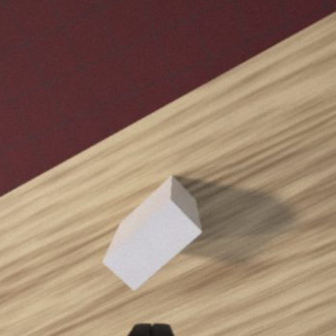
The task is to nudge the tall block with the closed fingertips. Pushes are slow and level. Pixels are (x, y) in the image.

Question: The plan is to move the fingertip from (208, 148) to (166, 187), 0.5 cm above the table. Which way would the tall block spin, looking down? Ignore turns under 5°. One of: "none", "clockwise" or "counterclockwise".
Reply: counterclockwise
